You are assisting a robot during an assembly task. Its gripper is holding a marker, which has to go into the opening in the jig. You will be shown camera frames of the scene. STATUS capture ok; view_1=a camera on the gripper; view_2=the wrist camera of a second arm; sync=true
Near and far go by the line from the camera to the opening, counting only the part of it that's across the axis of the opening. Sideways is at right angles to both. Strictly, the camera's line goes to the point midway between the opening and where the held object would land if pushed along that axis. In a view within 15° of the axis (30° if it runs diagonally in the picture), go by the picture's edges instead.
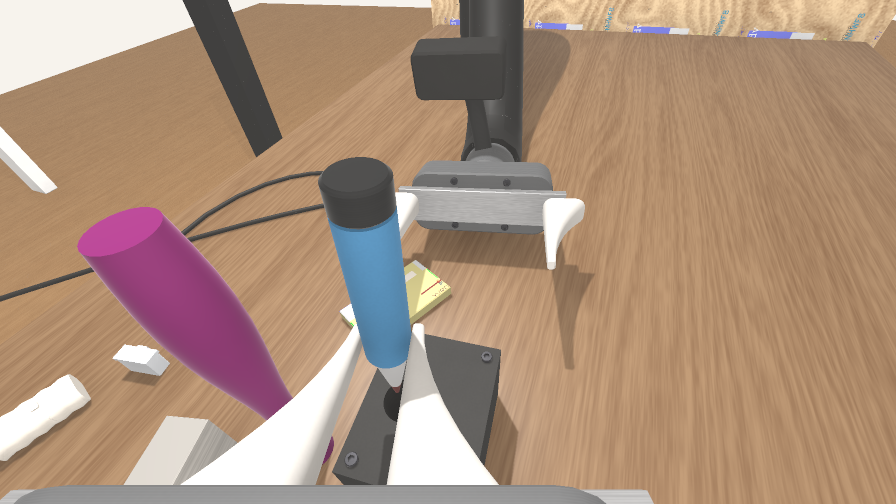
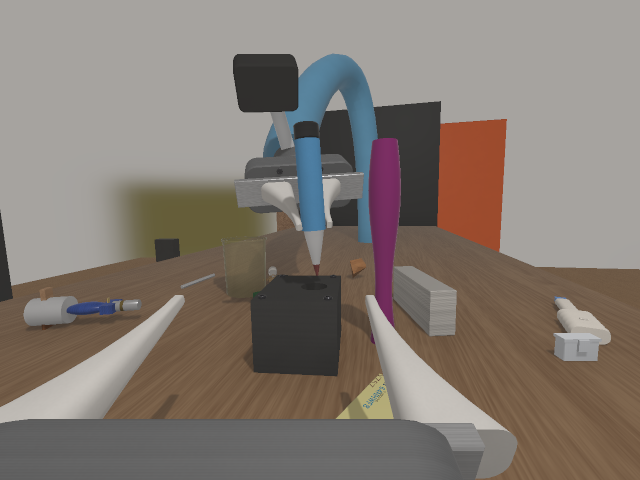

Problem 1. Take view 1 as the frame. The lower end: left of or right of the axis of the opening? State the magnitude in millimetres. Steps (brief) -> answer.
Lower end at x=397, y=391, opening at x=405, y=400
Gap along the axis ≈ 7.9 mm
Pushed straight in, it lands at x=400, y=399
Its miss has a component of 4.8 px left
Scale that way ≈ 2.51 px/mm
Offset = 4.8 / 2.51 = 1.9 mm
Answer: Left, 1.9 mm
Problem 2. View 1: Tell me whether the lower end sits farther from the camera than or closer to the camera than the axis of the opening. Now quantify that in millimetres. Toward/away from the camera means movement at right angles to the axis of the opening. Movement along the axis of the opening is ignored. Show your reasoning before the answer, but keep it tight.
View 1: lower end at x=397, y=391, opening at x=405, y=400
View 2: lower end at x=317, y=275, opening at x=314, y=286
Let g be the gap along the axis, d the offset away from view 1's camera, and s the offset to the right in view 1
s ≈ -1.9 mm
In view 1 it looks 4.4 mm out along the axis: 0.43 g + 0.9 d + 0.01 s = 4.4
In view 2 it looks 7.6 mm out along the axis: 0.96 g - 0.23 d - 0.14 s = 7.6
Solving: g = 7.9 mm, d = 1.1 mm
Answer: Farther, 1.1 mm
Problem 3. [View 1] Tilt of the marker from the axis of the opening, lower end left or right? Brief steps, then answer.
Lower end at x=397, y=391
50 mm back along its center line: x=382, y=312
If it were straight, that would be at x=372, y=316
The difference has a component of 10.8 px right
At about 3.37 px/mm, that's 10.8 / 3.37 = 3.2 mm
Its back end leans asin(3.2 / 50) = 4° that way, so its lower end points left
Answer: Left
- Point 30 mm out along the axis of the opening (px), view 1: x=393, y=363
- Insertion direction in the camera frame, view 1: [0.06, 0.71, 0.70]
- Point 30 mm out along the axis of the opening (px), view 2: x=313, y=243
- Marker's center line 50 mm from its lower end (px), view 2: x=311, y=201
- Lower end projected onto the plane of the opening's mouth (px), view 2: x=317, y=286
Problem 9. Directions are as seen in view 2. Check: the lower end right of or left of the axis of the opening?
Right
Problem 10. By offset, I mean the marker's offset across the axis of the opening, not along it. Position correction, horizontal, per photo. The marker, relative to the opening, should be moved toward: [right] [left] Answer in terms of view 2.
Left
